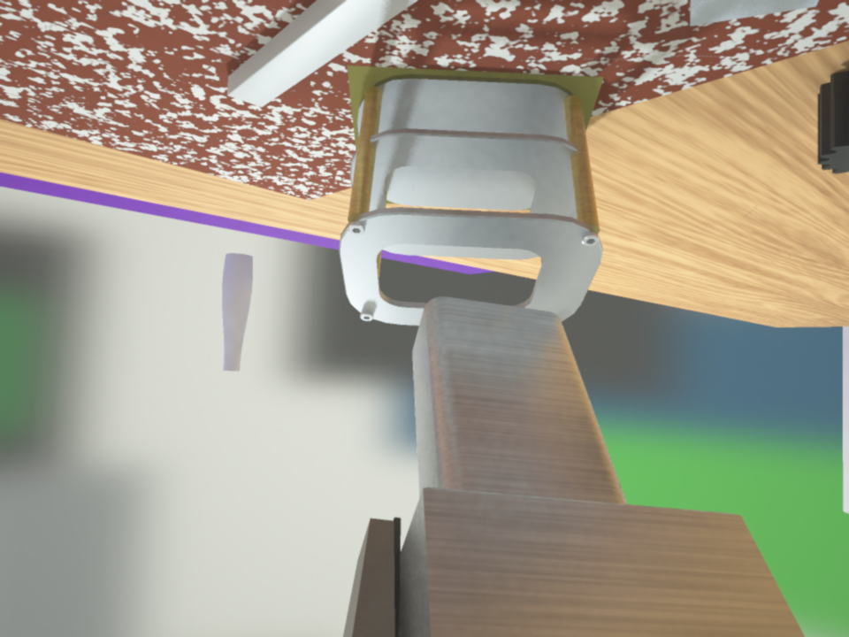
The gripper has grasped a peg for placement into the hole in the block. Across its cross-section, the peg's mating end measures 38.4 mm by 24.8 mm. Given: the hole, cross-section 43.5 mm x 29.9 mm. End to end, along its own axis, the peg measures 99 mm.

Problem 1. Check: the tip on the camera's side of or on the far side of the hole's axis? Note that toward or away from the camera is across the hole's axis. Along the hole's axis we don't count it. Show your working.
Tip at [485, 339], hole at [457, 280]
Gap along the axis ≈ 11.5 mm
Pushed straight in, it lands at [485, 304]
Its miss has a component of 23.6 px away from the camera
Scale that way ≈ 1.99 px/mm
Offset = 23.6 / 1.99 = 11.9 mm
Final answer: far side
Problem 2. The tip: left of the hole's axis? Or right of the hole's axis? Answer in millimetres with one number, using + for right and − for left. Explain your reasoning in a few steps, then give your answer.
Tip at [485, 339], hole at [457, 280]
Gap along the axis ≈ 11.5 mm
Pushed straight in, it lands at [485, 304]
Its miss has a component of 27.5 px right
Scale that way ≈ 3.58 px/mm
Offset = 27.5 / 3.58 = 7.7 mm
Final answer: 7.7
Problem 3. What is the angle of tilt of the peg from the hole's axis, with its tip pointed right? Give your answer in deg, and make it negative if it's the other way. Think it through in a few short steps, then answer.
Tip at [485, 339]
50 mm back along its center line: [516, 493]
If it were straight, that would be at [488, 525]
The difference has a component of 24.8 px right
At about 4.52 px/mm, that's 24.8 / 4.52 = 5.5 mm
Its back end leans asin(5.5 / 50) = 6° that way, so its tip points left
Final answer: -6
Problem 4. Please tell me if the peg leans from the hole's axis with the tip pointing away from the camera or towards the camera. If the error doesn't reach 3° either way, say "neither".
away
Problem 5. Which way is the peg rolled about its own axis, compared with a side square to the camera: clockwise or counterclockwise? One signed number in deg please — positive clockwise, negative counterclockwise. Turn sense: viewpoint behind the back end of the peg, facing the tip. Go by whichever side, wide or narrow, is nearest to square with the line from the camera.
24
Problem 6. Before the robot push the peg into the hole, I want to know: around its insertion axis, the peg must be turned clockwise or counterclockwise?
Counterclockwise
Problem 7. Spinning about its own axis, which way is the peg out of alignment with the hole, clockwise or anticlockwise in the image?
It's out clockwise.
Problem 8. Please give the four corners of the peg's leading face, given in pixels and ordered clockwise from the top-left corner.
[427, 294], [566, 313], [536, 378], [409, 363]
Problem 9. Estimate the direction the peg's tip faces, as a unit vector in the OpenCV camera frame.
[-0.05, -0.63, 0.77]
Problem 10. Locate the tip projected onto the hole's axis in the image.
[457, 316]
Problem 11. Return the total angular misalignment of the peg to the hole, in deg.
20°
